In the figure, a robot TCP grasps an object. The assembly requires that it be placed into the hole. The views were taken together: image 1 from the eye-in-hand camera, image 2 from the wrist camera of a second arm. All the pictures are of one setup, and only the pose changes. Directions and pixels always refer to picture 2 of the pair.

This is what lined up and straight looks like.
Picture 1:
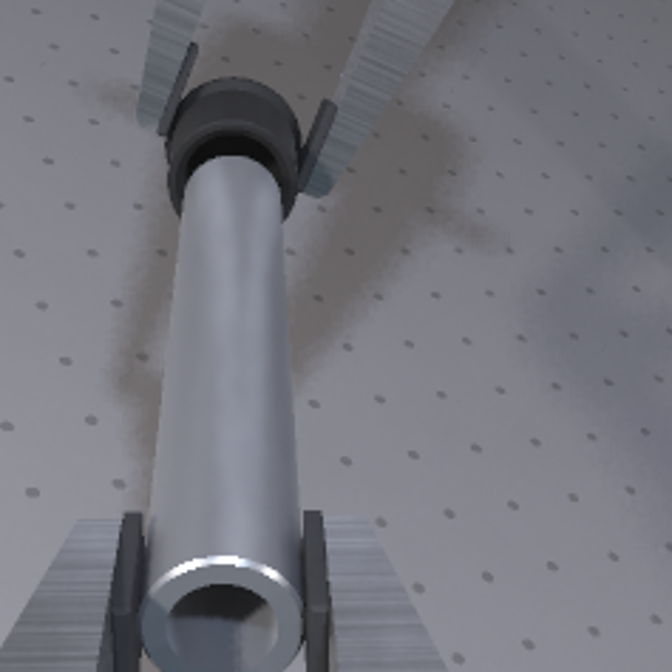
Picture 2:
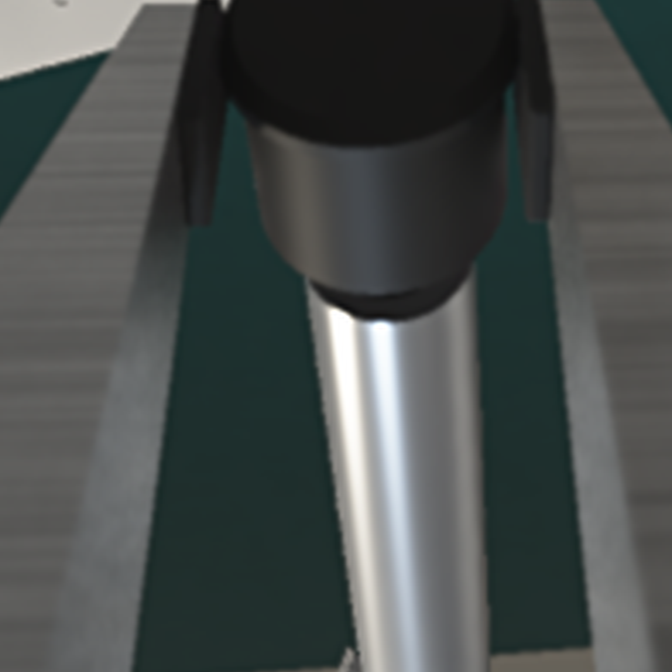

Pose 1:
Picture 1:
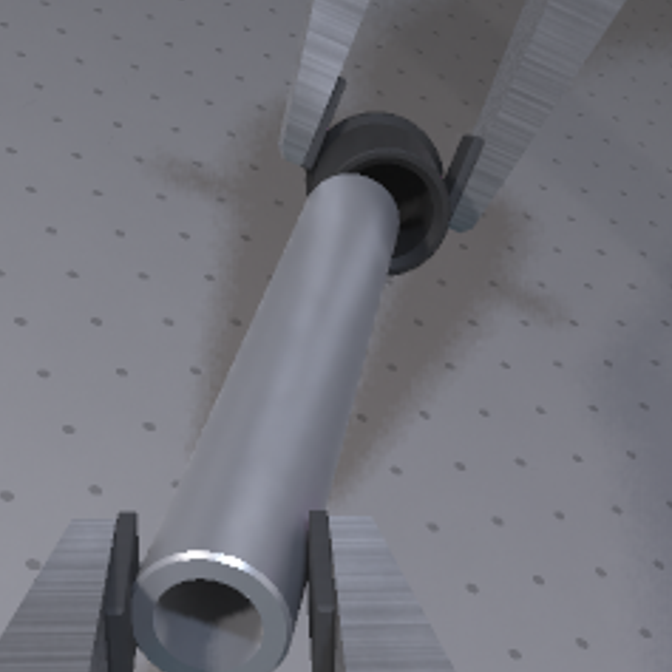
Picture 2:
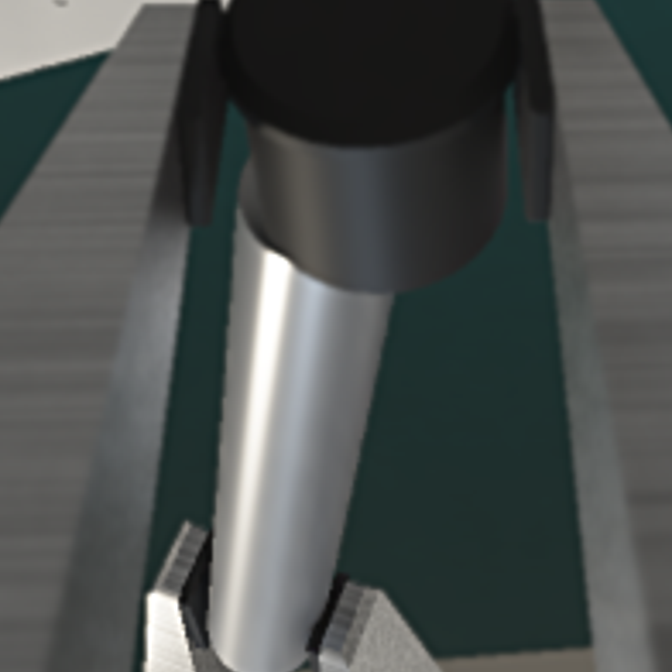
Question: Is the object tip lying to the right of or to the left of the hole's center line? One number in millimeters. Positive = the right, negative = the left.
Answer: -5.7
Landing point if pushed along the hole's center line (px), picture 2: [323, 172]

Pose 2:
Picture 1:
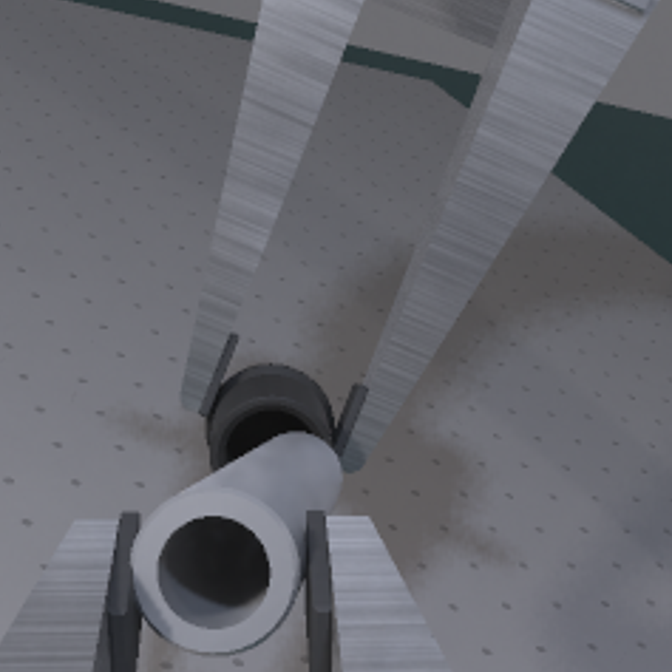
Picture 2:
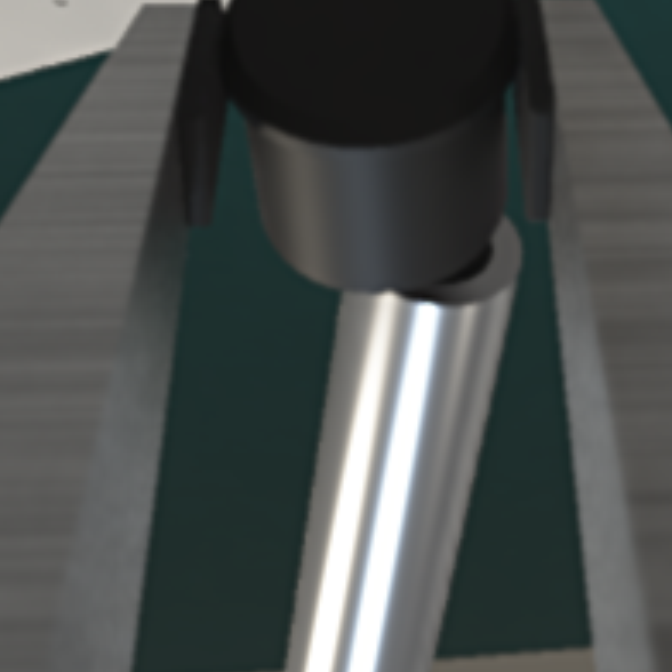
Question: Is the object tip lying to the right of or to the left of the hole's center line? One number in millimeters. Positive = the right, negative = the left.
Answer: 4.9
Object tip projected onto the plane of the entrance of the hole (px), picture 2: [433, 190]

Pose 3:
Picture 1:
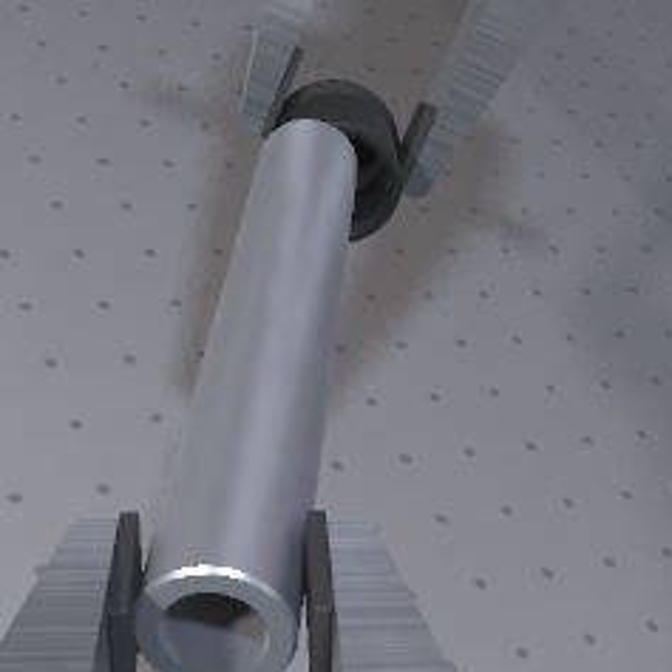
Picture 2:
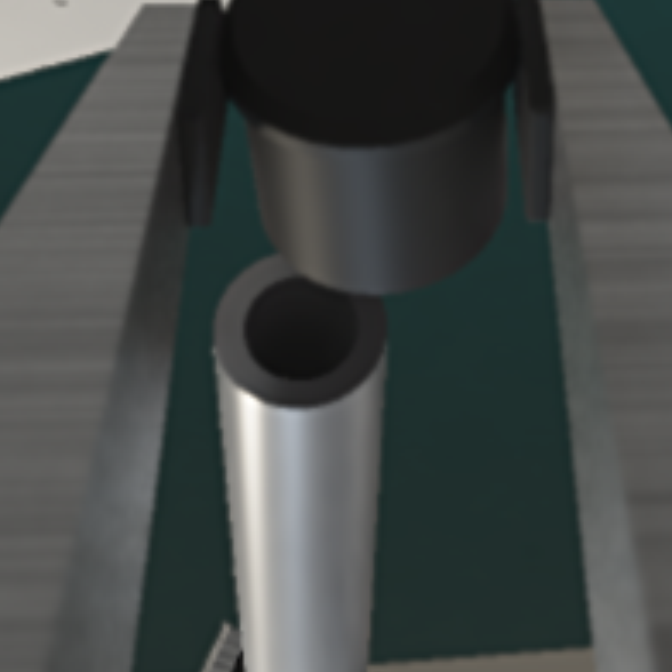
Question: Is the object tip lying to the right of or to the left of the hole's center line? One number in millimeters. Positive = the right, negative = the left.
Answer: -9.8
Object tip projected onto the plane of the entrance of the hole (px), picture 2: [288, 241]

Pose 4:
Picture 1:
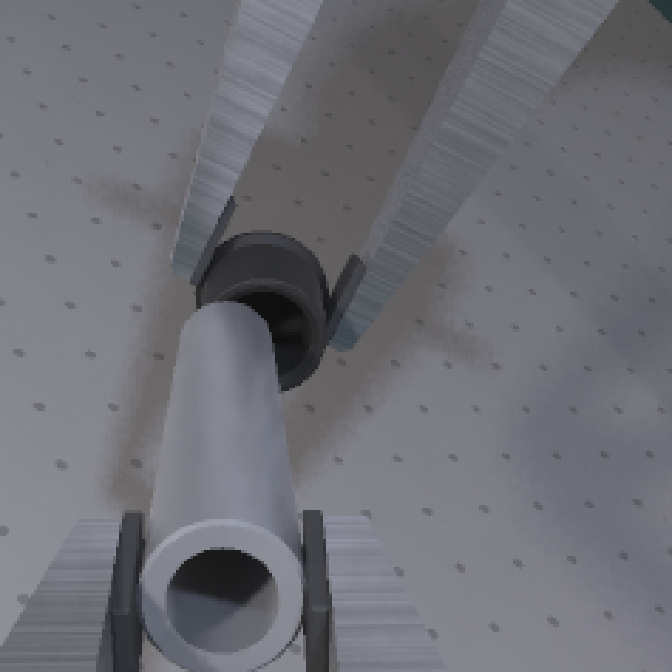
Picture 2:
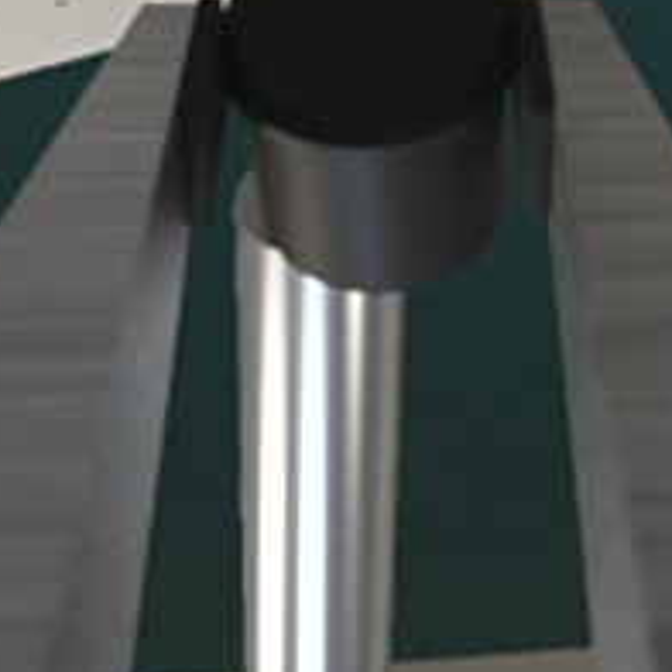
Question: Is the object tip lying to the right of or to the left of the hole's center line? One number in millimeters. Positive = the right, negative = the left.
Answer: -6.1
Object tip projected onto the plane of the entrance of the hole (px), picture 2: [319, 171]

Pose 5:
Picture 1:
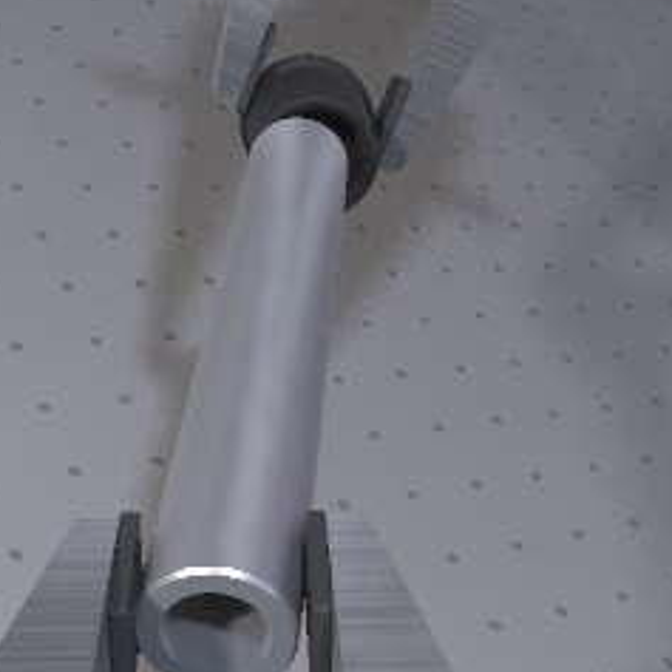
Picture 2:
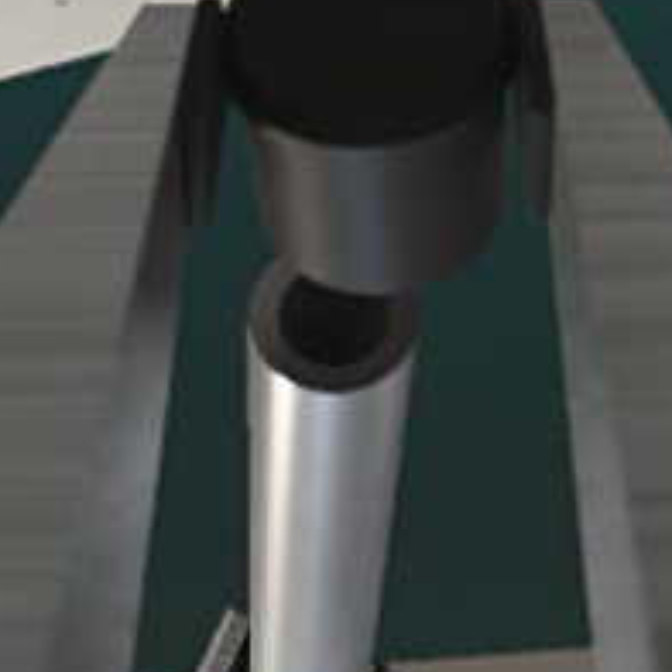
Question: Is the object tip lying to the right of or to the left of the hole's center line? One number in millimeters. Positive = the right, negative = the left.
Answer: -6.3
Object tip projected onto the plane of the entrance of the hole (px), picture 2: [321, 216]
